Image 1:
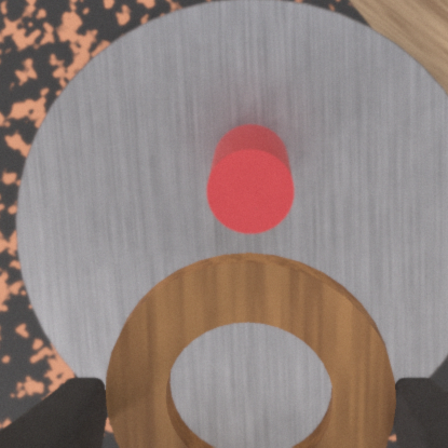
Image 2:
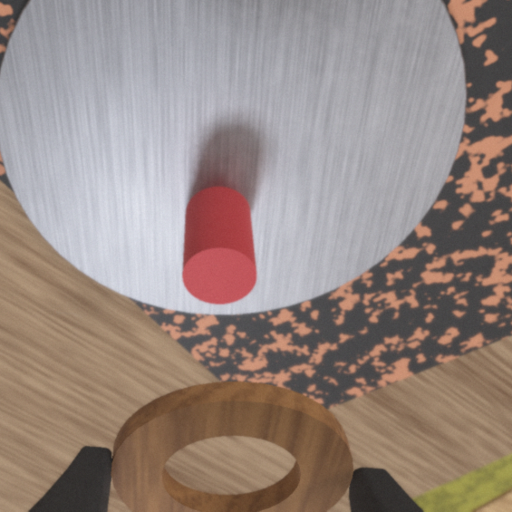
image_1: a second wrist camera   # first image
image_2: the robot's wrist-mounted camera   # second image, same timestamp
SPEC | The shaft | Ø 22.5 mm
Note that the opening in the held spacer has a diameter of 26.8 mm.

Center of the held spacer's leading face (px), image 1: (250, 384)
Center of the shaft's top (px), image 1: (250, 192)
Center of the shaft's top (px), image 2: (219, 277)
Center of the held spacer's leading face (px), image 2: (228, 457)
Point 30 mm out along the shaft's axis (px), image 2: (221, 351)
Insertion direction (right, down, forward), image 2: [0.08, -0.61, 0.79]
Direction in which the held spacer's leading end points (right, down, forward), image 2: [0.03, -0.60, 0.80]
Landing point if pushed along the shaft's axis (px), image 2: (221, 244)
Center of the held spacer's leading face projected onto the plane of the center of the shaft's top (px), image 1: (251, 238)
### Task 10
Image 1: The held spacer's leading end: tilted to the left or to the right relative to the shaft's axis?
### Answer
Right
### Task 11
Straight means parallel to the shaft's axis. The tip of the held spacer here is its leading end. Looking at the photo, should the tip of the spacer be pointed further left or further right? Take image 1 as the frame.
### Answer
It should be pointed further left.
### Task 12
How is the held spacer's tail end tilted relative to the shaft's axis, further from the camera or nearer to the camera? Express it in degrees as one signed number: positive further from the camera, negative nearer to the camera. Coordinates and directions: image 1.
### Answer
1
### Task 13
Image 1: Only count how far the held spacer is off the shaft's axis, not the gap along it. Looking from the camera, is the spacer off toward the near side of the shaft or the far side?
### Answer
Far side
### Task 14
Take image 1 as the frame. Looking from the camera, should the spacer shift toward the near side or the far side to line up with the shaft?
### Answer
Near side
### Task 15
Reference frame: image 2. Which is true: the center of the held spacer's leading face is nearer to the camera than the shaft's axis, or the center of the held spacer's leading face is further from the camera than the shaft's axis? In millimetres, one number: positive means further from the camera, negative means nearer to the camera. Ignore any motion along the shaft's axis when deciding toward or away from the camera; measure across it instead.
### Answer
-12.5
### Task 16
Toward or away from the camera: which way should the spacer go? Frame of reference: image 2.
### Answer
Away from the camera
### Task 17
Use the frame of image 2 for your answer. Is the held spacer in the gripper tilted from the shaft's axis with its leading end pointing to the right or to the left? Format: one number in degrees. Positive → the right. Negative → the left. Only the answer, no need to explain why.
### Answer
-3
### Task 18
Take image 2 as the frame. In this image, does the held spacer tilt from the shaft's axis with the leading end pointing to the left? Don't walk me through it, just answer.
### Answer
Yes
